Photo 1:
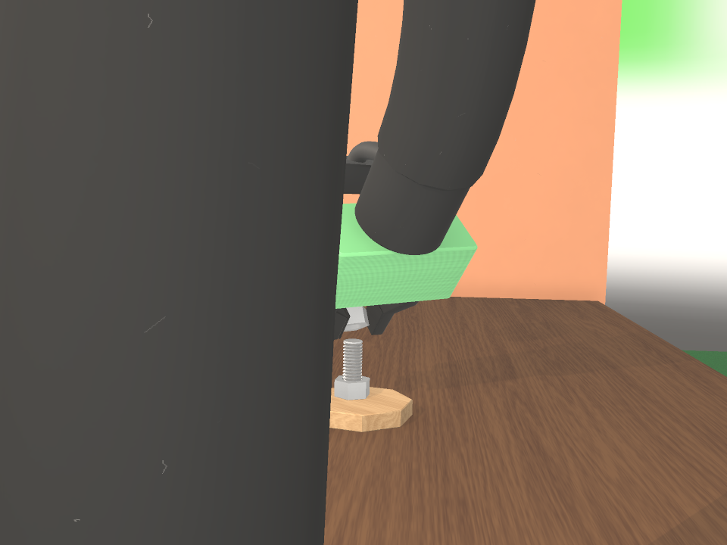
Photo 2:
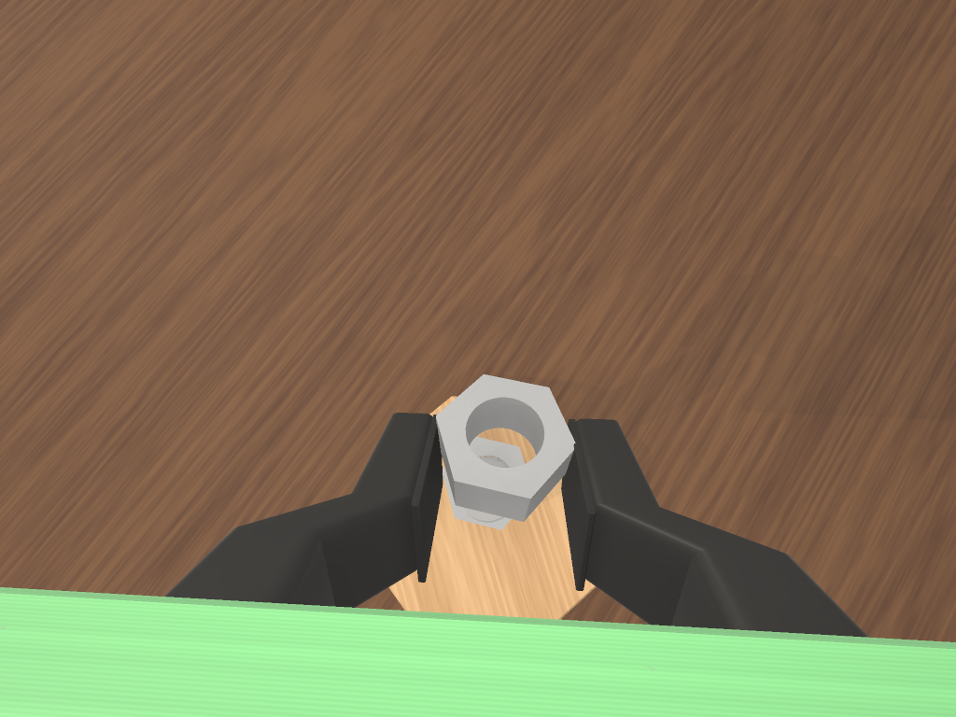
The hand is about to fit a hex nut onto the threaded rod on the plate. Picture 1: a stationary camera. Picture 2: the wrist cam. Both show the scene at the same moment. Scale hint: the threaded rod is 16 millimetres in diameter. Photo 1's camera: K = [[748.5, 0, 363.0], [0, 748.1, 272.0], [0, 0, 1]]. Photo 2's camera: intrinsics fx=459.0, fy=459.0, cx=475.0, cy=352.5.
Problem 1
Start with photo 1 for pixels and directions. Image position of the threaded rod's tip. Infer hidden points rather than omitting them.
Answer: (353, 340)

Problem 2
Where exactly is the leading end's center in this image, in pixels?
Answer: (352, 327)

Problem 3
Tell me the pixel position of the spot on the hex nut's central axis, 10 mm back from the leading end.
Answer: (349, 315)

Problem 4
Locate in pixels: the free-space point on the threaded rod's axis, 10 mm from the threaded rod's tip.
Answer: (353, 328)

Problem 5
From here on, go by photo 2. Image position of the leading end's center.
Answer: (501, 459)

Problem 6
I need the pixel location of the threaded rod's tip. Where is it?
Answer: (487, 489)

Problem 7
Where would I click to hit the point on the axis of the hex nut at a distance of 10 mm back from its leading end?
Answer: (503, 438)

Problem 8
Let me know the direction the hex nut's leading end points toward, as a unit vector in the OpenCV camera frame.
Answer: [-0.01, 0.62, 0.79]

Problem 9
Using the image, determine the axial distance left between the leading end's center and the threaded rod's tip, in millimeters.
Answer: 9.2 mm

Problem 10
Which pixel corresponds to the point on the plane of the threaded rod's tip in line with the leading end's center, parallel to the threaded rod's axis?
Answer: (500, 458)

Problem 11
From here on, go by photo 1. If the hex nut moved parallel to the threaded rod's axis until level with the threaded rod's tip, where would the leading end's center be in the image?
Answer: (351, 338)

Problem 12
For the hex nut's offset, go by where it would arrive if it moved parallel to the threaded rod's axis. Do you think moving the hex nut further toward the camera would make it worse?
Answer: No

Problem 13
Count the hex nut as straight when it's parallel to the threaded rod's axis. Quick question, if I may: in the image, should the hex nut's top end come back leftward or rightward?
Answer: It should come back 10.9° rightward.

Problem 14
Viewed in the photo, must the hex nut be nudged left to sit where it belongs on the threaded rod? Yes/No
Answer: No

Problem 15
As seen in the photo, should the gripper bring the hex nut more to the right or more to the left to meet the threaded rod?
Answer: It should bring it more to the right.

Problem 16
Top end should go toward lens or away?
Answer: toward
